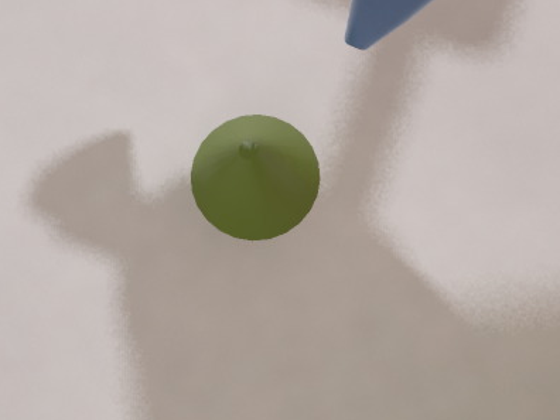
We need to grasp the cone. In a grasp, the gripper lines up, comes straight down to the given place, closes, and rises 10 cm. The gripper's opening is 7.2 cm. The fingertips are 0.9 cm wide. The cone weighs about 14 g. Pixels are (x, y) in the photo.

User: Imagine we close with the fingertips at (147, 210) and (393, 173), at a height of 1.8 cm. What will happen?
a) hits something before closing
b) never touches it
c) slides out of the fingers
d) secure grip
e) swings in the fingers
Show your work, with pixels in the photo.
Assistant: Way in: clear.
The fingers overlap it by 0.8 cm from their tips.
They meet a corner or a slope.
That's too steep for friction to hold.
Answer: c
